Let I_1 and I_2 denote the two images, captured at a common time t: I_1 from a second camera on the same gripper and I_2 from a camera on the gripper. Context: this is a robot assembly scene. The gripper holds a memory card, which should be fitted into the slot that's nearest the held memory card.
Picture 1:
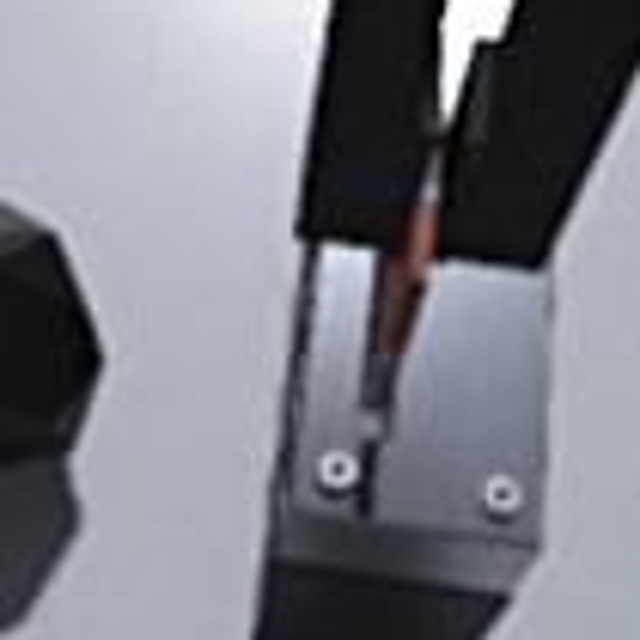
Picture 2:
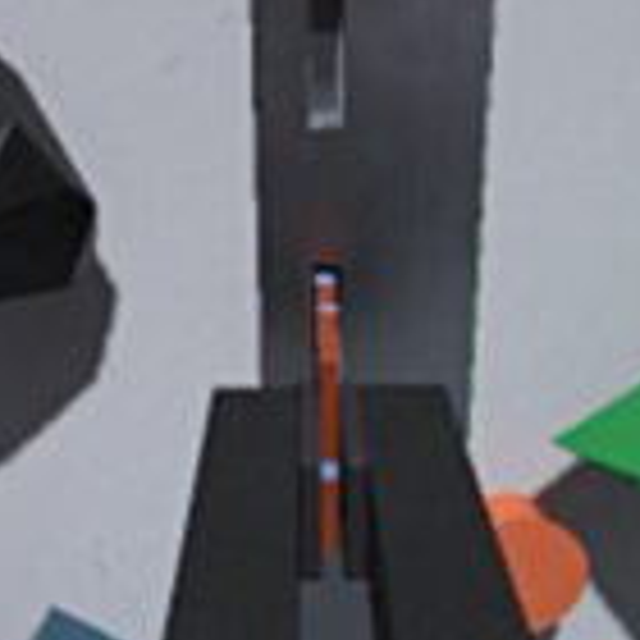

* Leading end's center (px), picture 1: [384, 328]
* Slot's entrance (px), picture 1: [382, 342]
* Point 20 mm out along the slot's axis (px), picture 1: [408, 259]
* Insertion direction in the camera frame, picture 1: [0.00, 0.45, 0.89]
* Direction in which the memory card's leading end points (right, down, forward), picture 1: [0.01, 0.45, 0.89]
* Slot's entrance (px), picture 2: [325, 357]
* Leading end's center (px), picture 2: [324, 361]
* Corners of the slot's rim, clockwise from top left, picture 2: [310, 266], [340, 266], [339, 442], [311, 443]
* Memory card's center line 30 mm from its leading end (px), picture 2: [328, 452]
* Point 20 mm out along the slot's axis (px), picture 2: [329, 412]
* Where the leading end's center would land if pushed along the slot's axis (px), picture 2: [323, 354]
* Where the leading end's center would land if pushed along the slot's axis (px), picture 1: [381, 339]
